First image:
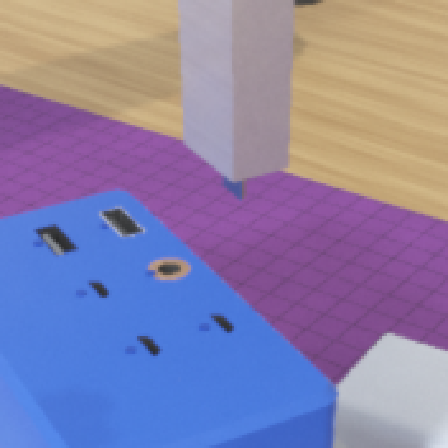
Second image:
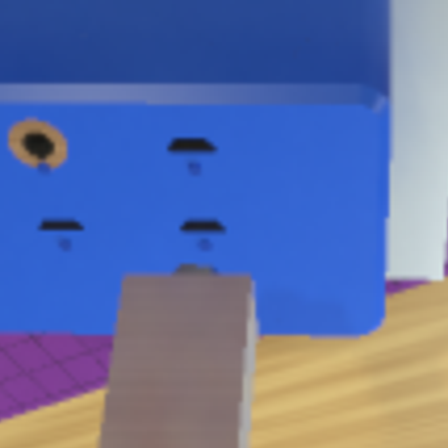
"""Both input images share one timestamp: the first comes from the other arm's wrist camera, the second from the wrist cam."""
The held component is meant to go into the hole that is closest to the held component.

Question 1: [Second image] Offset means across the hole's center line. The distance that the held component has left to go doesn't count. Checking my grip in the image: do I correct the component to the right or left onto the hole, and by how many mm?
Left, 2.5 mm
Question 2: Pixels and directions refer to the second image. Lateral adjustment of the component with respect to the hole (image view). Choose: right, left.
Left
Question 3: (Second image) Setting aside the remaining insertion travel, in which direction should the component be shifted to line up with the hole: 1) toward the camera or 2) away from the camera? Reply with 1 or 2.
2
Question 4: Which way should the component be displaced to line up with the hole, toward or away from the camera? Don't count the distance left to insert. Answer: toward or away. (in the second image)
away
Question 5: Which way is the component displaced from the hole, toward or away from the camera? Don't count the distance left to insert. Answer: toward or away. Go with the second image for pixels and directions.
toward
